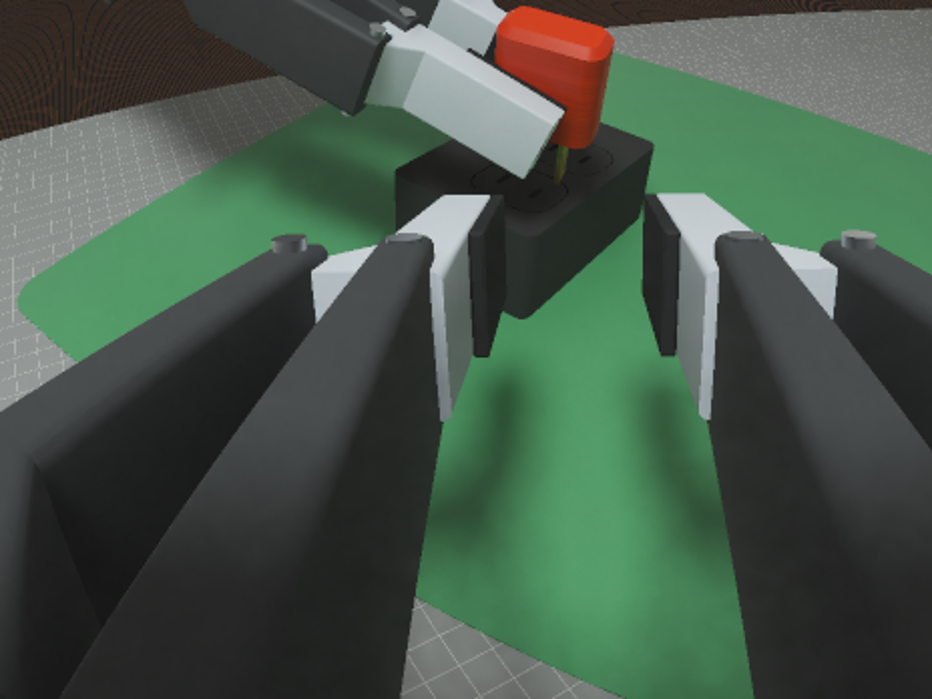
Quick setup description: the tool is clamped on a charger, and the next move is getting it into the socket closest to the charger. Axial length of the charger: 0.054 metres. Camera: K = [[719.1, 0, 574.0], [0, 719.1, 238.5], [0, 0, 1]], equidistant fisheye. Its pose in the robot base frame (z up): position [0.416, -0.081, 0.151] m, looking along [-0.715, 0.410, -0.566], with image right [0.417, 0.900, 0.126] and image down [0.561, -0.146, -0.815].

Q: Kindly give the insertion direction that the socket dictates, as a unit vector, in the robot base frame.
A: [0.00, 0.00, -1.00]
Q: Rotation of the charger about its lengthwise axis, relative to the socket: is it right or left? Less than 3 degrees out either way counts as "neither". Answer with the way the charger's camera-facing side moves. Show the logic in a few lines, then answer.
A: Across its tip, its midline runs from [518, 165] to [561, 179]
Matched to the socket, that would run from [521, 162] to [558, 182]
So it's rolled about 15° right
Answer: Right
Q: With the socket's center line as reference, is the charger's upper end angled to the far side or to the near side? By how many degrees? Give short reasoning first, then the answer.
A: If it were straight, the charger would be seen about 60° from end-on
It's seen about 45° from end-on
Its upper end leans 60 - 45 = 15° to the near side, so its tip points to the far side
Answer: Near side, 15 degrees
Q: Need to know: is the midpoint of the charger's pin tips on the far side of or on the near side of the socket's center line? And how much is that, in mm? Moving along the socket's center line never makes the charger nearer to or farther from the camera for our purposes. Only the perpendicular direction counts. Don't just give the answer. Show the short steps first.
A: Tip at [539, 172], socket at [519, 185]
Gap along the axis ≈ 7.6 mm
Pushed straight in, it lands at [537, 193]
Its miss has a component of 5.4 px to the near side
Scale that way ≈ 1.63 px/mm
Offset = 5.4 / 1.63 = 3.3 mm
Answer: Near side, 3.3 mm
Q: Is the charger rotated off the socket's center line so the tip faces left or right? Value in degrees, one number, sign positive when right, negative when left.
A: 0
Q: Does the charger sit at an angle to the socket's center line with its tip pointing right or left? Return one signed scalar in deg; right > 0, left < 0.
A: 0
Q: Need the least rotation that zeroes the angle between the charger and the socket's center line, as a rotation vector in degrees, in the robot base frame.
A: [-7, -13, 0]
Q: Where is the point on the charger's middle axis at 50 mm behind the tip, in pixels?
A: [555, 37]
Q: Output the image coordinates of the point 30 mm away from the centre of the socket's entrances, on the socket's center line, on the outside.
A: [528, 99]
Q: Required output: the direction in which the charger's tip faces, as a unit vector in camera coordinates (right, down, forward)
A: [-0.11, 0.64, 0.76]
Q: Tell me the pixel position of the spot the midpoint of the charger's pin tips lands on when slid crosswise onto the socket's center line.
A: [521, 165]
